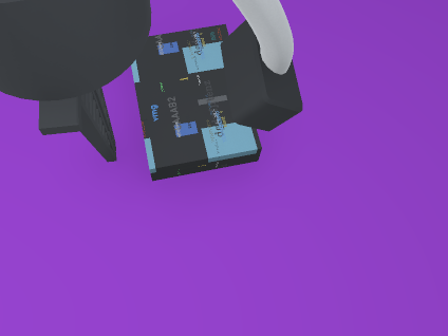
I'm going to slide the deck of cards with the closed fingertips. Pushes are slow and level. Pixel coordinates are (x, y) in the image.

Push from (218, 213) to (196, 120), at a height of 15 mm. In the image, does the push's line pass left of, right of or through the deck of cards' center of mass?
Through it

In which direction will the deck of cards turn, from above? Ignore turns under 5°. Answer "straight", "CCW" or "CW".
straight
